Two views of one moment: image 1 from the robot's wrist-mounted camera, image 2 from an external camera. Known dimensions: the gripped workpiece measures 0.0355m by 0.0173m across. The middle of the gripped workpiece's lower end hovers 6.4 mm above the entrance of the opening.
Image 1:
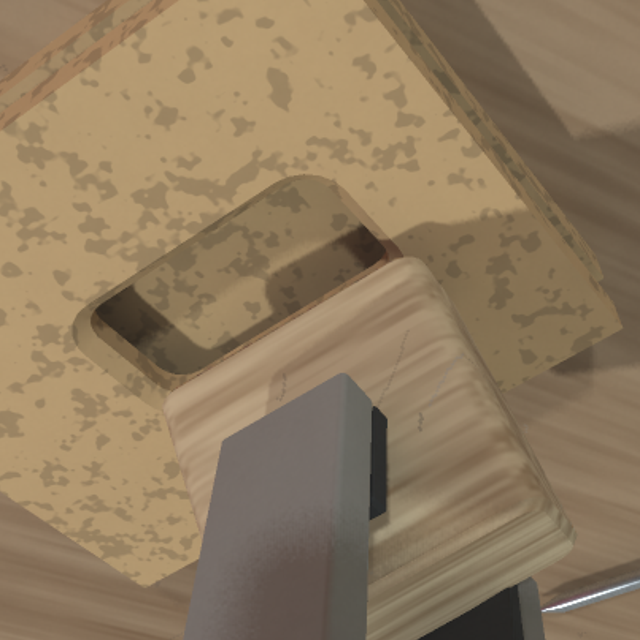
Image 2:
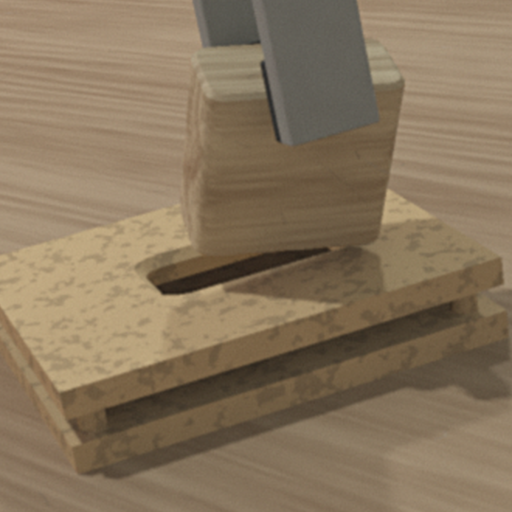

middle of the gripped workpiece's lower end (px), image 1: (310, 352)
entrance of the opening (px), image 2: (243, 252)
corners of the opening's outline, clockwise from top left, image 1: (74, 330), (311, 177), (403, 275), (175, 411)
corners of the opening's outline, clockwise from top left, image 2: (139, 263), (311, 213), (350, 241), (169, 294)

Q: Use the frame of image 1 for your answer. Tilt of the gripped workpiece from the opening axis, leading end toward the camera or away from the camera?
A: toward

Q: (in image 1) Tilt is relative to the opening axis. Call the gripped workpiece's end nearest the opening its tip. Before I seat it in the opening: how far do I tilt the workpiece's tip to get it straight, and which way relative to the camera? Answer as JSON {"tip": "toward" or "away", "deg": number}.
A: {"tip": "away", "deg": 11}

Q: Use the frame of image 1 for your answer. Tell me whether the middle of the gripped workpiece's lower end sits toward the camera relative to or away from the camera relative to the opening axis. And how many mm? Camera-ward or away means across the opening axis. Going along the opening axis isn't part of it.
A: away, 2.6 mm
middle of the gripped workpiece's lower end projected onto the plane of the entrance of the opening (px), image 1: (309, 318)
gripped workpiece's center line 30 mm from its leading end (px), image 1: (400, 569)
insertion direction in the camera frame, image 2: [0.18, 0.90, 0.40]
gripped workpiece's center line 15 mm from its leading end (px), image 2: (286, 158)
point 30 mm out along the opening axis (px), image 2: (218, 104)
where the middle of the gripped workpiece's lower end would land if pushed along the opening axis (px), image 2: (283, 257)

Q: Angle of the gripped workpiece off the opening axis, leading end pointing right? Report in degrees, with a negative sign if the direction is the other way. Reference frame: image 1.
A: -17
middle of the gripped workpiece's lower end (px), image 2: (278, 225)

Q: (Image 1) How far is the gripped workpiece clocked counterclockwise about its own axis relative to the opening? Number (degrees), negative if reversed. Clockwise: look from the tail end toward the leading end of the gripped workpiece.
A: -9
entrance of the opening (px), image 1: (238, 303)

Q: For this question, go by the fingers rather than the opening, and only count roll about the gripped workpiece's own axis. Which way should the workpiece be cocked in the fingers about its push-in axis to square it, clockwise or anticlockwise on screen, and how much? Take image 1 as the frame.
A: anticlockwise, 6°

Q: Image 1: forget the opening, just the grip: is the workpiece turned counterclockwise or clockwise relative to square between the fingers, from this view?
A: clockwise
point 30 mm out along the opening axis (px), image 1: (233, 490)
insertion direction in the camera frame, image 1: [-0.09, -0.60, 0.79]

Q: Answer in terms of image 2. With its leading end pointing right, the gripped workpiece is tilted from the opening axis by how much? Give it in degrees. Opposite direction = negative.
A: -12

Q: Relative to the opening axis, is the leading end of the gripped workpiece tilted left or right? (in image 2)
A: left
